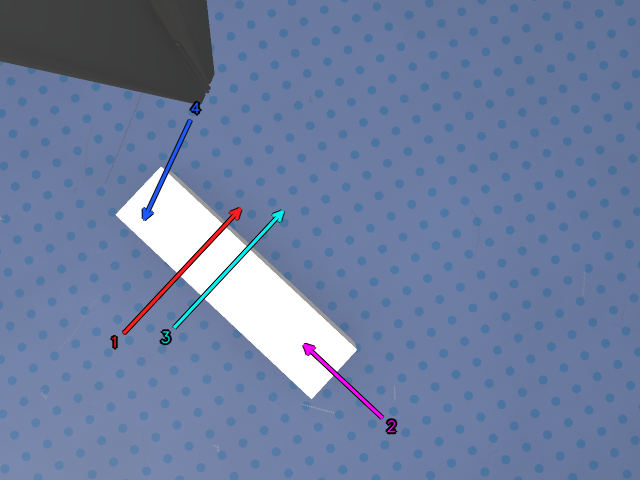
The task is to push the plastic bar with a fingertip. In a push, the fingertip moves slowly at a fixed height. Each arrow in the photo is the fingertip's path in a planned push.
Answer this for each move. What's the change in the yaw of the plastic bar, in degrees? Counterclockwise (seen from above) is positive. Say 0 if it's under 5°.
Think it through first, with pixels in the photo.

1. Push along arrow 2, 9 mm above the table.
Center of mass: [239, 280]
Path: [381, 417] to [305, 345]
Looking along the push, its line passes 1 mm left of the center of mass.
That leaves almost no lever to turn it.
Answer: 0
